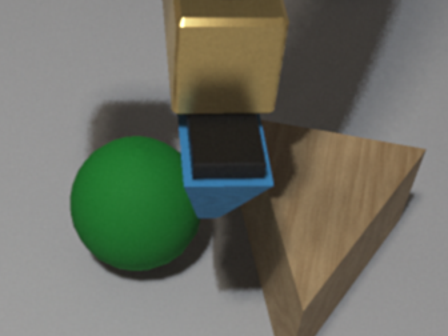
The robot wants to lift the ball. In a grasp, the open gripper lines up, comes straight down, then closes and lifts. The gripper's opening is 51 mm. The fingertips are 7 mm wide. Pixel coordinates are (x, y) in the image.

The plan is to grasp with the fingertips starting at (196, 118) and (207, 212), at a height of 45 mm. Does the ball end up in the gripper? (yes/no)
no
